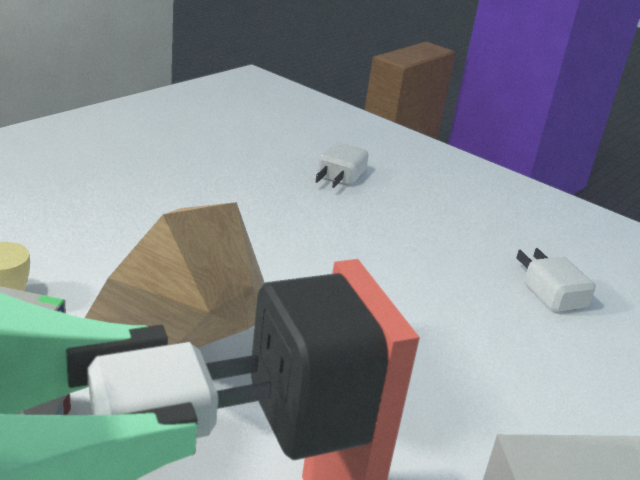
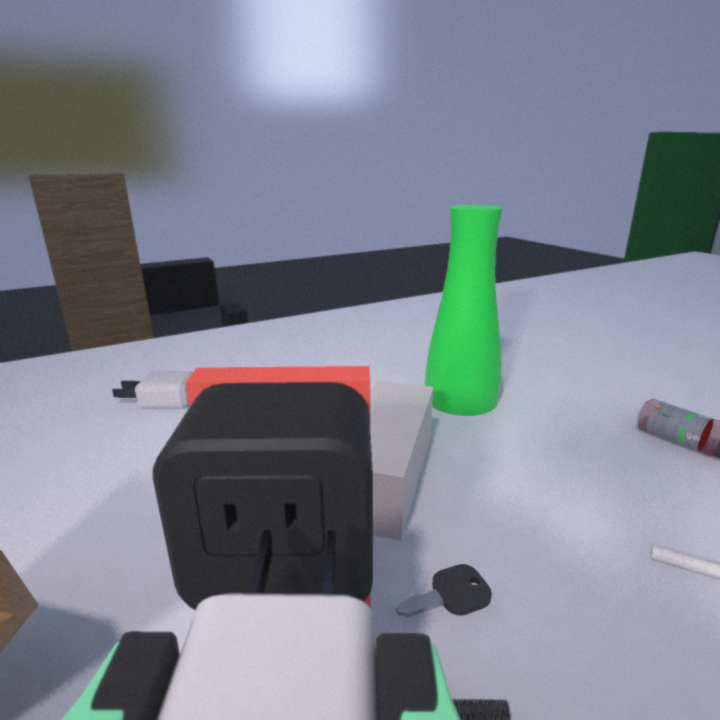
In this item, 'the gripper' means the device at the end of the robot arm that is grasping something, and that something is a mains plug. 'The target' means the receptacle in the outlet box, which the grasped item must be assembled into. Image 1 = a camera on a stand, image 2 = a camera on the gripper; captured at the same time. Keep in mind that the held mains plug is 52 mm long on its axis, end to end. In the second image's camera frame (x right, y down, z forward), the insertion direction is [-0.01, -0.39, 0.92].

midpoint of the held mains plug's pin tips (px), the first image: [263, 376]
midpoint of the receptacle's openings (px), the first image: [274, 354]
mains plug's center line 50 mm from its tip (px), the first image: [102, 405]
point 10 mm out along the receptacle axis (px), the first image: [246, 359]
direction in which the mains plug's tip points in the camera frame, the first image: [0.92, -0.11, 0.37]
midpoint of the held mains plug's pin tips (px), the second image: [300, 541]
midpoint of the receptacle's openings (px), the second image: [261, 517]
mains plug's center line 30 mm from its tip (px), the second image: [277, 693]
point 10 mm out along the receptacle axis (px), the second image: [252, 552]
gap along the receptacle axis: 6.9 mm
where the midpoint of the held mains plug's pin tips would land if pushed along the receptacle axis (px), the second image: [303, 517]
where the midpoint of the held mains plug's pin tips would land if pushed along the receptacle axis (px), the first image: [284, 372]
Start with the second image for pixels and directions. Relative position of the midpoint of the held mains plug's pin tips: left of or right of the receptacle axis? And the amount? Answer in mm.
right, 8.8 mm
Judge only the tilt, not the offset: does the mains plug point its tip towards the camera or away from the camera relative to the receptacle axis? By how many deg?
towards, 1 deg
